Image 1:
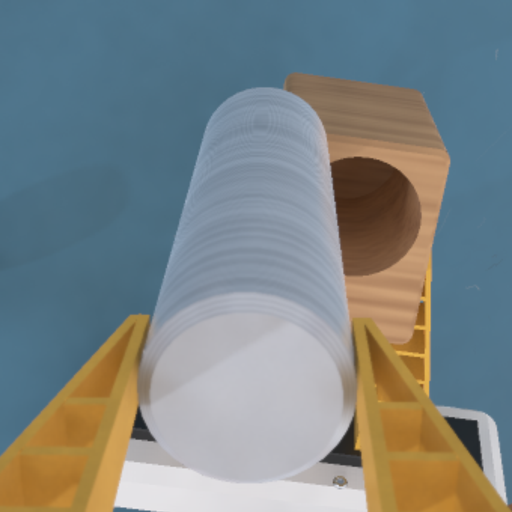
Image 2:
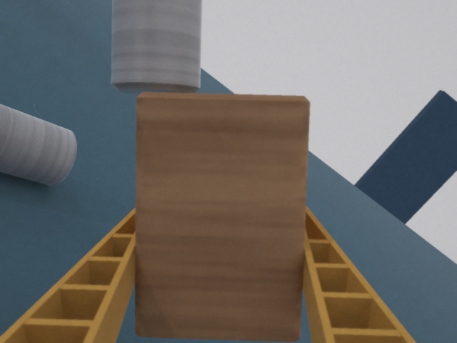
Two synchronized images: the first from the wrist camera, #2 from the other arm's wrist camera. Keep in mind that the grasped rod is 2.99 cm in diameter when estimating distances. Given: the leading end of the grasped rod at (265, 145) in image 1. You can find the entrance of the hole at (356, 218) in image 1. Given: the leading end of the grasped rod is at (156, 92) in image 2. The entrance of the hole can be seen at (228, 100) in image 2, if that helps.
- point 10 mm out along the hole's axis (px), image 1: (359, 233)
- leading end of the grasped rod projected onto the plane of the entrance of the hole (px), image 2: (156, 100)
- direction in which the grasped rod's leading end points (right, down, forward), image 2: [-0.03, 1.00, 0.08]
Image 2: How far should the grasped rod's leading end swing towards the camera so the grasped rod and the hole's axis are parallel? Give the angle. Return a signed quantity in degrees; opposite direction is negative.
-0.9
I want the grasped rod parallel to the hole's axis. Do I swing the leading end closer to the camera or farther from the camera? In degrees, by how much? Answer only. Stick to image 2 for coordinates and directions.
0.9° farther
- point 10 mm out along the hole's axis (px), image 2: (229, 67)
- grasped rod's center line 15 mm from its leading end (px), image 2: (157, 48)
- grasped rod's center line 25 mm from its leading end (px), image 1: (262, 178)
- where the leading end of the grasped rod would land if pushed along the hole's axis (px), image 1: (265, 142)
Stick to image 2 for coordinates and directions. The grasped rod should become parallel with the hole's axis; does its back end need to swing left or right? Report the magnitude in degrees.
0.5° left
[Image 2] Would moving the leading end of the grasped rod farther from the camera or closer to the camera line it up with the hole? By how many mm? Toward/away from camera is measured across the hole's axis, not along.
19 mm closer
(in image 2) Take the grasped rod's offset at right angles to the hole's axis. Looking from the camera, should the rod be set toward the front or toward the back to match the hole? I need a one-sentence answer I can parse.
It should be set toward the front.
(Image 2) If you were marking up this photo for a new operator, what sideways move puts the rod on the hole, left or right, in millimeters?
Right, 24 mm
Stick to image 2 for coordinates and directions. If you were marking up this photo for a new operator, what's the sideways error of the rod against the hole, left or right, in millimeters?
Left, 24 mm
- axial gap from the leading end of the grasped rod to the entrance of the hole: 3 mm
